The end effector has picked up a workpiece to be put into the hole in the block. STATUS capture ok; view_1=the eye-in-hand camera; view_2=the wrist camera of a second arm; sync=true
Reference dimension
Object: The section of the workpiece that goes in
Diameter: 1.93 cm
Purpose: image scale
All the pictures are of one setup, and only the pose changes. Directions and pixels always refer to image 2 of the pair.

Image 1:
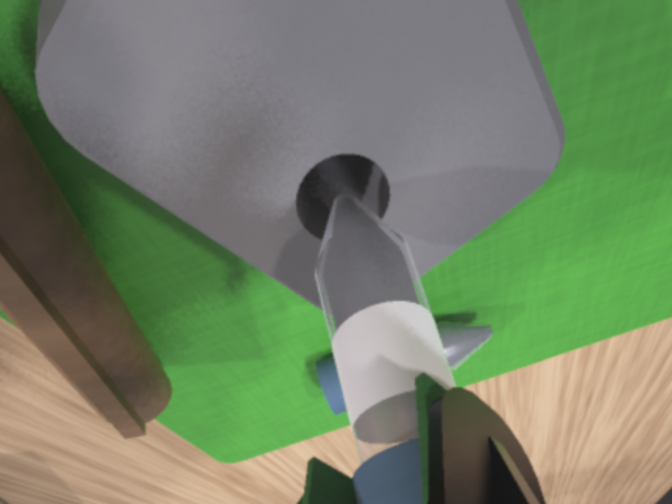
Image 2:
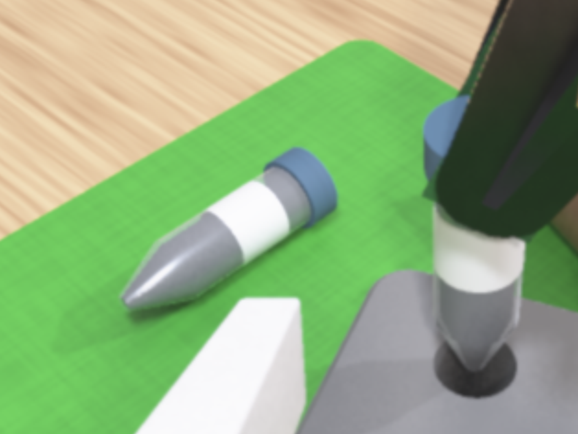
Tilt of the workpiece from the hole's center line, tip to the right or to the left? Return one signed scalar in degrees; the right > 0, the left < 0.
2
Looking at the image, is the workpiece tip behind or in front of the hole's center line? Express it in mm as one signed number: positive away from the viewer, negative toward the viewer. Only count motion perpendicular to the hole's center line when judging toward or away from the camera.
0
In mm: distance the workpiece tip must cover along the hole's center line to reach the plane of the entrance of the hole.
0 mm

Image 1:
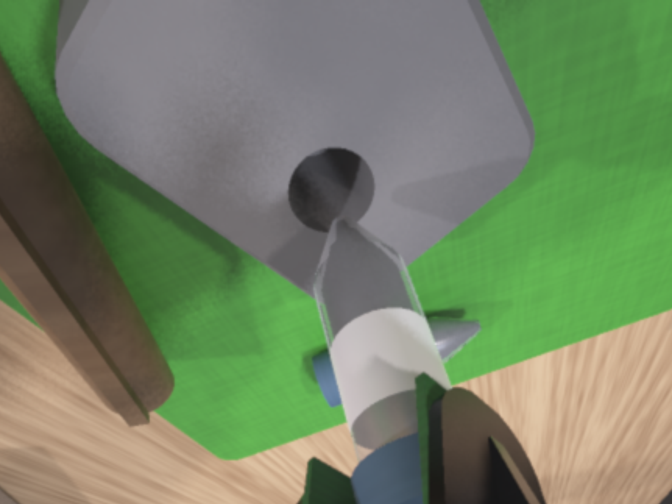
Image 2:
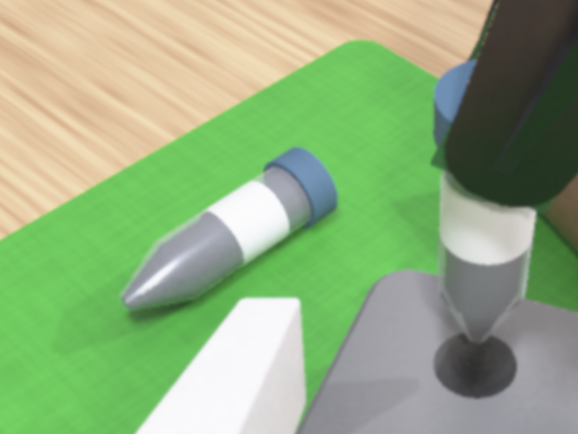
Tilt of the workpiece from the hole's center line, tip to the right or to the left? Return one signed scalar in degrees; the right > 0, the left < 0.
0
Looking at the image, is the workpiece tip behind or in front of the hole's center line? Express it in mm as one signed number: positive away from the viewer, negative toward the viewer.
0
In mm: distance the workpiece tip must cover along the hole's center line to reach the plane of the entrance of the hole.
11 mm

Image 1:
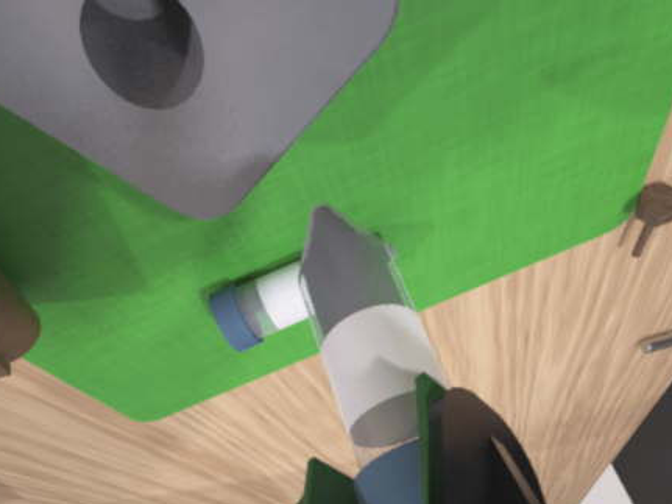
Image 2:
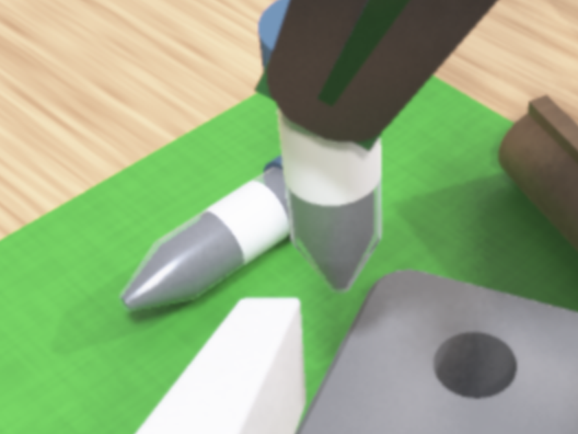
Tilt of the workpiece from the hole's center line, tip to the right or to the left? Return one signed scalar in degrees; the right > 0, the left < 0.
0
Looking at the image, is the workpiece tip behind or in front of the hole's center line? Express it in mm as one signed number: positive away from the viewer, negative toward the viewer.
4
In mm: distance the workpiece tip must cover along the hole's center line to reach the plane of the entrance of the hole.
23 mm

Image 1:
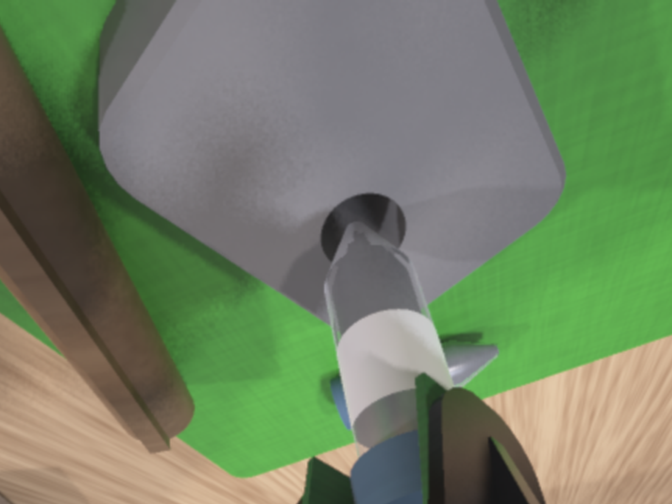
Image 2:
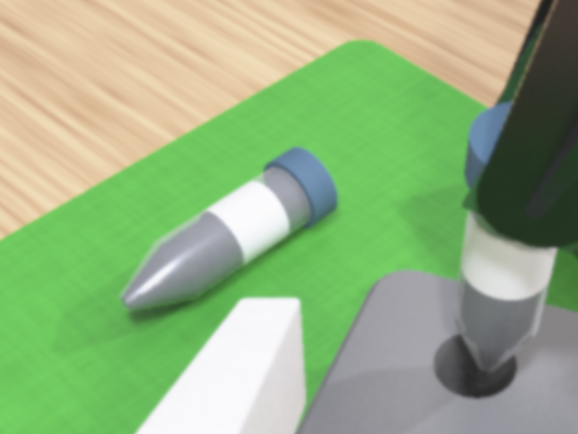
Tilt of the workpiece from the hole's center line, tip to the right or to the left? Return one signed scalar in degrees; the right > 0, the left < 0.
-3
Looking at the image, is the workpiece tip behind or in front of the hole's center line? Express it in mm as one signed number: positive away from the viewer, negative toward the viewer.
-1
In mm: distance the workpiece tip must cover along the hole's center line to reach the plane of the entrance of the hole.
1 mm

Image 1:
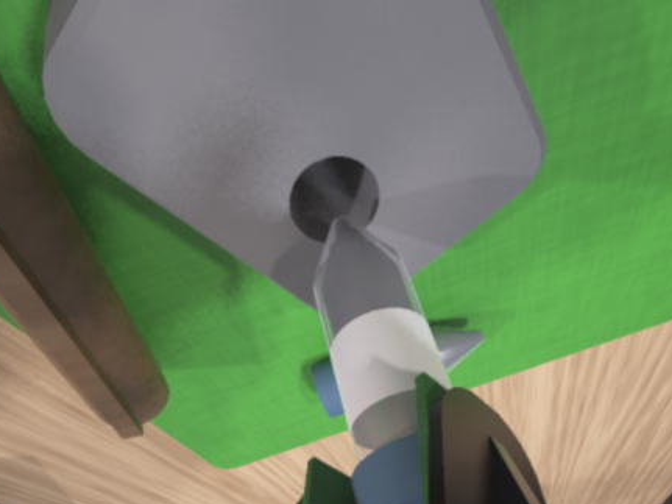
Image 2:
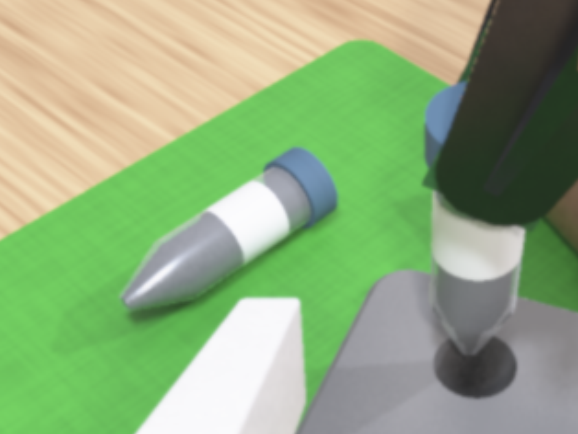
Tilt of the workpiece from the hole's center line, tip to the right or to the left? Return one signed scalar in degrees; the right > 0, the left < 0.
0
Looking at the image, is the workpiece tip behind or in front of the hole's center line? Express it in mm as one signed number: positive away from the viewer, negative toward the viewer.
1
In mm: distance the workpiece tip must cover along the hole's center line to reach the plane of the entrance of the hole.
5 mm
